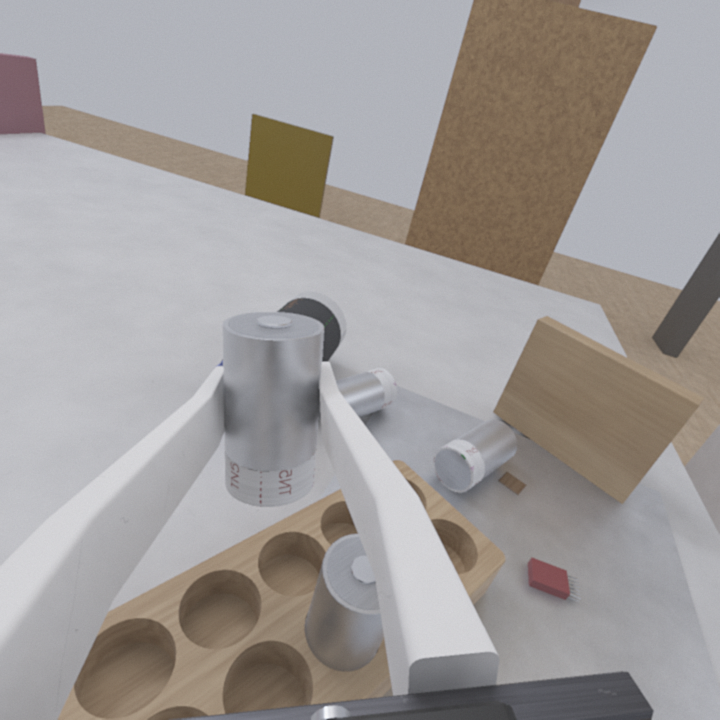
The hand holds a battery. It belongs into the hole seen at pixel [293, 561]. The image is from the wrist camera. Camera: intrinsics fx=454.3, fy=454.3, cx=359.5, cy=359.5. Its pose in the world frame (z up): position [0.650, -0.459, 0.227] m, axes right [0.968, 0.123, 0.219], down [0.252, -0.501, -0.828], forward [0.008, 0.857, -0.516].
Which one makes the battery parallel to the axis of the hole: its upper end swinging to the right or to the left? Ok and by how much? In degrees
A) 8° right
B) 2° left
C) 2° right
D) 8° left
A
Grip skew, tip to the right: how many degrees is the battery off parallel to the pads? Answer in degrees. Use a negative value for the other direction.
-6
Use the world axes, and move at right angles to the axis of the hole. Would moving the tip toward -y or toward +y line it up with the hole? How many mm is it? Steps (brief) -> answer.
Move to the right ≈ 16.4 mm, along [1.00, 0.10, 0.00]
Move further from the camera ≈ 11.1 mm, along [-0.10, 1.00, 0.00]
y: 16.4 × 0.1 + 11.1 × 1.0 = 12.7 mm
So: +y, 12.7 mm
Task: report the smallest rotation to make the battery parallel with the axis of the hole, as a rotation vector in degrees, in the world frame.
[11, 9, 0]
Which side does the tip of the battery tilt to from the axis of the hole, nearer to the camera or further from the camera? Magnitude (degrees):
Nearer, 12°
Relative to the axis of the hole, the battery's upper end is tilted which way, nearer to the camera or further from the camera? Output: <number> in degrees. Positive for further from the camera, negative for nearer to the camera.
12
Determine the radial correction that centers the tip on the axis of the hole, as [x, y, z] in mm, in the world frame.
[15.3, 12.7, 0.0]
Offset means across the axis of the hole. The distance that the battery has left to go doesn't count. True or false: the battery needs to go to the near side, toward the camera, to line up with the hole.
False
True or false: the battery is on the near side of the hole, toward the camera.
True
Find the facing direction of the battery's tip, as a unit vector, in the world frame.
[0.15, -0.19, -0.97]
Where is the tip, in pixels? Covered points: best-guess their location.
x=270, y=479
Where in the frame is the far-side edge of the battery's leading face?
x=278, y=456
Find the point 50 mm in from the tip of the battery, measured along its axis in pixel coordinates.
x=273, y=354
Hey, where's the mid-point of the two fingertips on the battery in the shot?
x=275, y=388
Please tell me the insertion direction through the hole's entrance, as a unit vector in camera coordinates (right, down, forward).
[-0.22, 0.83, 0.52]
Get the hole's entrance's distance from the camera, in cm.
23.8 cm
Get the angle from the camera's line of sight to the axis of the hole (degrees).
34°
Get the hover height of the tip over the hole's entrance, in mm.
64.2 mm
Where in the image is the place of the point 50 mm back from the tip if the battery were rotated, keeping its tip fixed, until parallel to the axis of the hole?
x=289, y=371
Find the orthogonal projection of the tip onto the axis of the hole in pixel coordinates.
x=316, y=466
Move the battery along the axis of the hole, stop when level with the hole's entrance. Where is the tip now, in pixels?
x=253, y=578
